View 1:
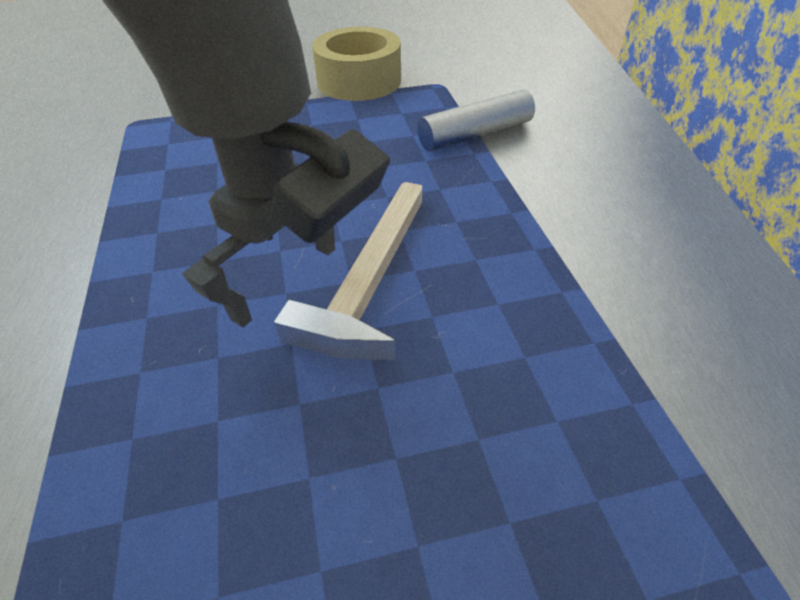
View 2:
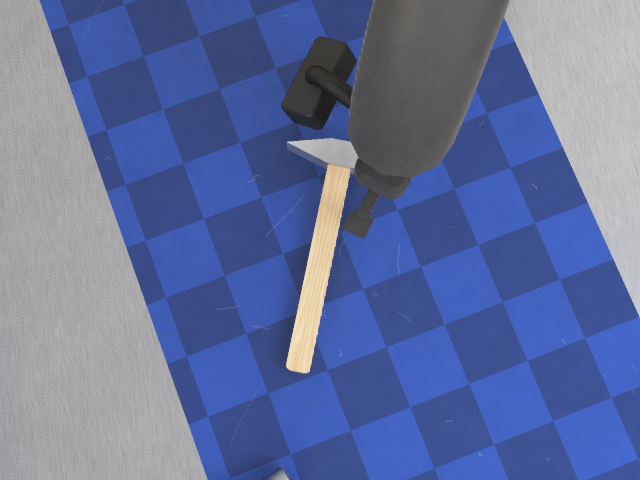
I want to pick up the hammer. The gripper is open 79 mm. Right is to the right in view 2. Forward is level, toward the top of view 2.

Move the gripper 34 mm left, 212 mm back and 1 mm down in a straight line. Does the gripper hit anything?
No
